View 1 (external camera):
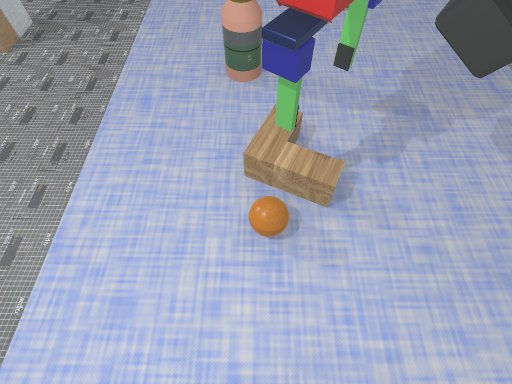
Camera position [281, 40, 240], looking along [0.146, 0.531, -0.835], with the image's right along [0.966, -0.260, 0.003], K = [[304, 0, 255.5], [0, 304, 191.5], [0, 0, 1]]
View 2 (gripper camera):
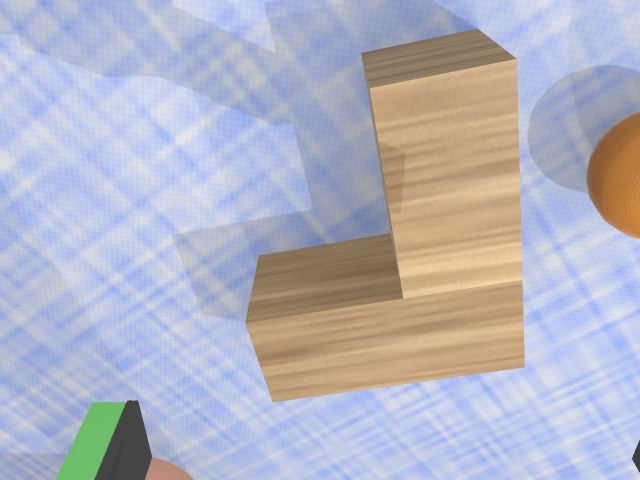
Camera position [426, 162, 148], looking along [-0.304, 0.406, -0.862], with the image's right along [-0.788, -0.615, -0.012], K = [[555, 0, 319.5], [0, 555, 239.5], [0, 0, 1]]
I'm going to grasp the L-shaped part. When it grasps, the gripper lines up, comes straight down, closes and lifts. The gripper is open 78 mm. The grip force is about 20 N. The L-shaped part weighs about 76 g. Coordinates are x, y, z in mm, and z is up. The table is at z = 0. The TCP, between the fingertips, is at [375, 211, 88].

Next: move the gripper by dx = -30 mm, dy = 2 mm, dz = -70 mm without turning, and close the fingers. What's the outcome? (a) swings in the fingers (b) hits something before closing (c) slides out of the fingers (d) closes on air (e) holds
b

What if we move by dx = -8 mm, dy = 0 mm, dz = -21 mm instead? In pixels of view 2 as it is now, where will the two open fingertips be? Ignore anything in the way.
[212, 358] and [614, 359]
